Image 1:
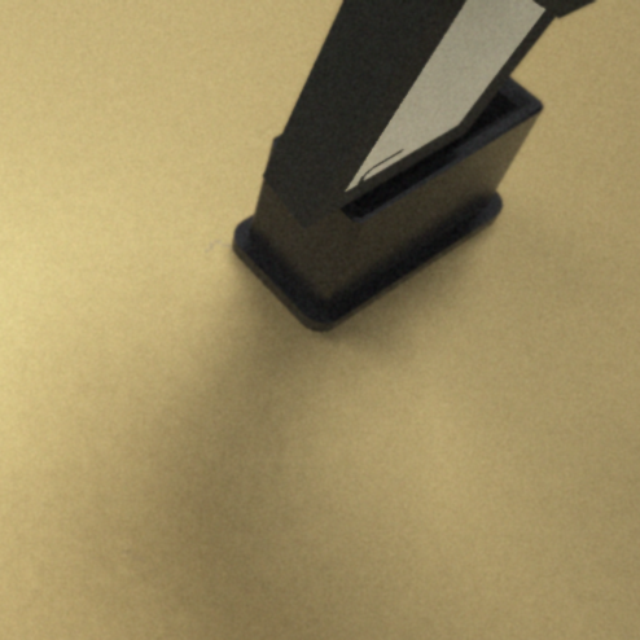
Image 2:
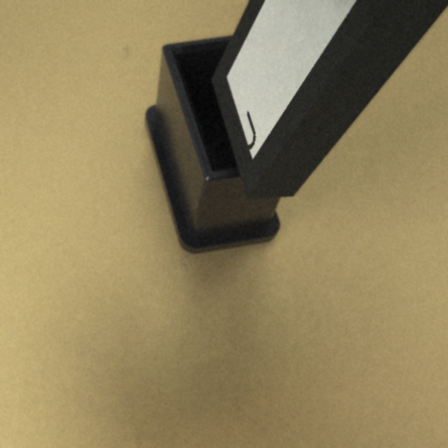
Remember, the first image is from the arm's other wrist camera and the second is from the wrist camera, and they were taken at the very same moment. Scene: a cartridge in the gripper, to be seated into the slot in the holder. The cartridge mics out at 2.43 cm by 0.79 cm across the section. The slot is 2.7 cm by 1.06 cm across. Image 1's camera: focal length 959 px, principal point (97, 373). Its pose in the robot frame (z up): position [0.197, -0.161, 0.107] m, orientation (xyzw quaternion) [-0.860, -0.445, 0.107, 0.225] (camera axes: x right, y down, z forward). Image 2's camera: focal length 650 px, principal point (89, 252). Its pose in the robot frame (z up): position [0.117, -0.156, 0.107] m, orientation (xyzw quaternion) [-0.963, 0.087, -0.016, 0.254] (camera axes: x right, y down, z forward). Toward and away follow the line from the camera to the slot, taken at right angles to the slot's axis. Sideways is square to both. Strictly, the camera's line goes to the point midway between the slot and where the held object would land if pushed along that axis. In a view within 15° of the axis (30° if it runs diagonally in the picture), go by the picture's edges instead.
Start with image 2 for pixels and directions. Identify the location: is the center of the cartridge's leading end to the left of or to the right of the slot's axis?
right
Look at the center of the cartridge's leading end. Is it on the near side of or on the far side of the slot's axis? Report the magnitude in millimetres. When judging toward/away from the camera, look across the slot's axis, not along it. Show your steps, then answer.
Image 2: tip at (250, 136), slot at (224, 101)
Image 1: tip at (365, 155), slot at (411, 121)
Let g be the gap along the axis, d the offset away from image 2's camera, and s the offset to the right in image 2
s ≈ 5.7 mm
In image 2 it looks -4.7 mm out along the axis: 0.69 g + 0.72 d - 0.03 s = -4.7
In image 1 it looks -3.3 mm across the axis (right is positive): 0.84 d + 0.54 s = -3.3
Solving: g = 1.4 mm, d = -7.6 mm
Answer: near side, 7.6 mm
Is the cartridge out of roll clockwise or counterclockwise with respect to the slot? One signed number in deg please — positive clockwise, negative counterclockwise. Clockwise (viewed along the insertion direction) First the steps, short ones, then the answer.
Across its tip, its midline runs from (228, 136) to (272, 135)
Matched to the slot, that would run from (228, 136) to (271, 135)
So it's rolled about 2° clockwise
Answer: +2
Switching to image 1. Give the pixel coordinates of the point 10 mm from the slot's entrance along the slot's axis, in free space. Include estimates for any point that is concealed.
(438, 57)
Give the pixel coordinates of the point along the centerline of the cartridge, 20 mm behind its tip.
(435, 42)
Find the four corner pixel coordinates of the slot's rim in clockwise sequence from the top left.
(297, 142), (458, 50), (521, 100), (359, 200)
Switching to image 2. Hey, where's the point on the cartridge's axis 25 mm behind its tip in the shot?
(322, 18)
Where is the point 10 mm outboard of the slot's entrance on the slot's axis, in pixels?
(235, 57)
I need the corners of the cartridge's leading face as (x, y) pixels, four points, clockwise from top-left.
(211, 79), (253, 80), (292, 197), (246, 198)
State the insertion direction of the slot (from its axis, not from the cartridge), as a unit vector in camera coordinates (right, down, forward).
[0.01, 0.49, 0.87]
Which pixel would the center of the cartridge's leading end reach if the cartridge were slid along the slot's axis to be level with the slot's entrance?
(248, 141)
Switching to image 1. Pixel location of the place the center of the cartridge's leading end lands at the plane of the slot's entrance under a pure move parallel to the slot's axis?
(362, 163)
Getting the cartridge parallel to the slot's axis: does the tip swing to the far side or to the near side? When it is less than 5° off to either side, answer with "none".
near side
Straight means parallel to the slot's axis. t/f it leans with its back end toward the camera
true
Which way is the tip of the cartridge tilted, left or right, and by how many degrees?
Left, 7 degrees
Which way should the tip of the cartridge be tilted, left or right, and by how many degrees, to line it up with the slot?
Right, 7 degrees
